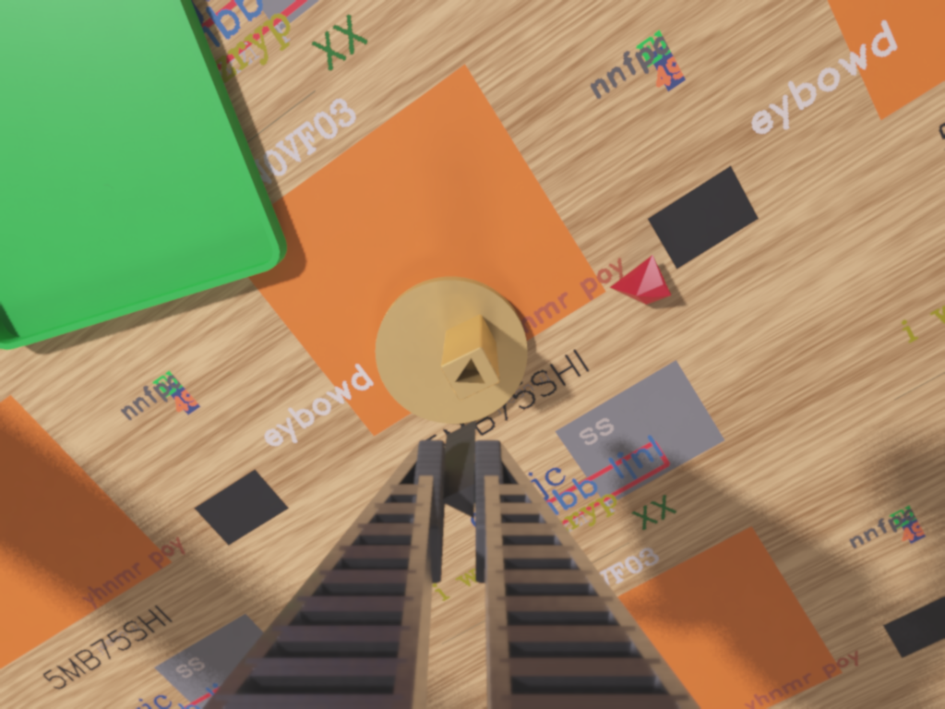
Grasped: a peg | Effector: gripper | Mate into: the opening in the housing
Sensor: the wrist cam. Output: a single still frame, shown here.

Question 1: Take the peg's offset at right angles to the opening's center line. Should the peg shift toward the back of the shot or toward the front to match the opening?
Toward the front
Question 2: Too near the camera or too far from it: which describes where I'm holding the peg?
Too far from it.
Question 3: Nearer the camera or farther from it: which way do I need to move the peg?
Nearer the camera.
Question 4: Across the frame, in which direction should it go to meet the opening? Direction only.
right
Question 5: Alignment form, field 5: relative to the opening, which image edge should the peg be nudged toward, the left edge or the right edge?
Right edge
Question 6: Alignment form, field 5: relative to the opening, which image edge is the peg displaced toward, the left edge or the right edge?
Left edge
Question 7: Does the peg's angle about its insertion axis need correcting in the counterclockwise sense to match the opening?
Yes.
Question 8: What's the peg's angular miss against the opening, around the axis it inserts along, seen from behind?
27.4 degrees clockwise
